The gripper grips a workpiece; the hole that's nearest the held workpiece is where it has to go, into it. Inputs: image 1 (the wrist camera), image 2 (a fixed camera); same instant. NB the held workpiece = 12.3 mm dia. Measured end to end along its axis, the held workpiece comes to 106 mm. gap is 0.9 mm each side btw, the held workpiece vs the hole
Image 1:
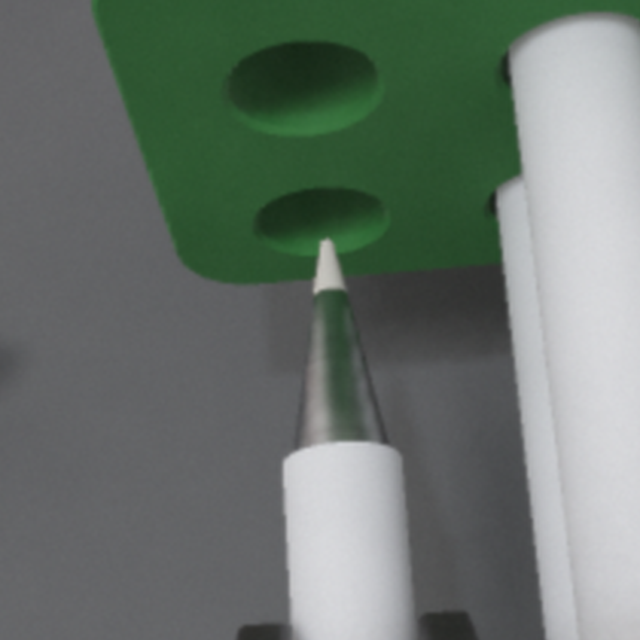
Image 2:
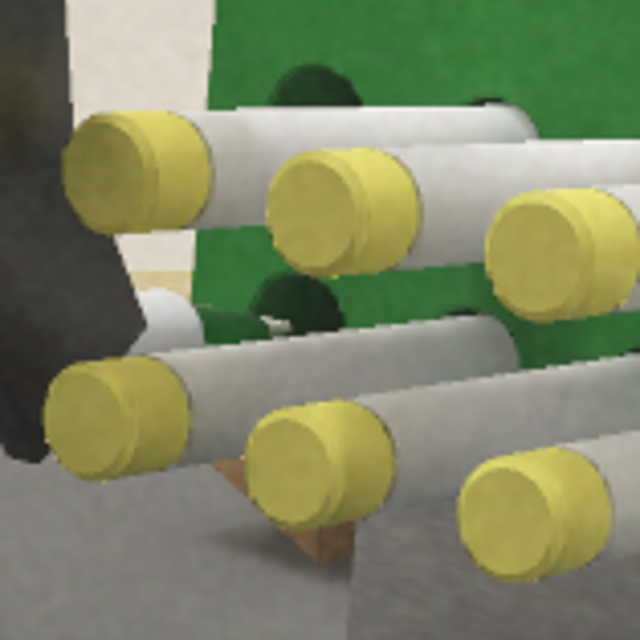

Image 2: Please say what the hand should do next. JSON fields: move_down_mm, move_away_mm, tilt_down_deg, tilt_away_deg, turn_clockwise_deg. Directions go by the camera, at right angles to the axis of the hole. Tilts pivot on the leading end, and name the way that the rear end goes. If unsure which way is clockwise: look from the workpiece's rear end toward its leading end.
{"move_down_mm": 0.5, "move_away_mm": 0.6, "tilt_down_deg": 0, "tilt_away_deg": 0, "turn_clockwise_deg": 0}
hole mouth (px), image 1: [321, 223]
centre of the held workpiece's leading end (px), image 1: [326, 242]
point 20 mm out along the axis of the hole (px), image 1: [333, 391]
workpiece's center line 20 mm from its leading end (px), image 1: [338, 413]
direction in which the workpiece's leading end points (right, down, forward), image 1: [-0.06, -0.95, 0.31]
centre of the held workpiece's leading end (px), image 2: [286, 327]
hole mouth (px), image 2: [296, 330]
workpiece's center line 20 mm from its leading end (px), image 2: [190, 338]
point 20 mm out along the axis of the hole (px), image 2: [200, 342]
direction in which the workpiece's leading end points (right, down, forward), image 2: [0.46, -0.16, 0.88]
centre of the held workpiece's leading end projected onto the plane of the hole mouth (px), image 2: [299, 325]
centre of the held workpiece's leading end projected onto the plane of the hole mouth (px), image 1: [325, 219]
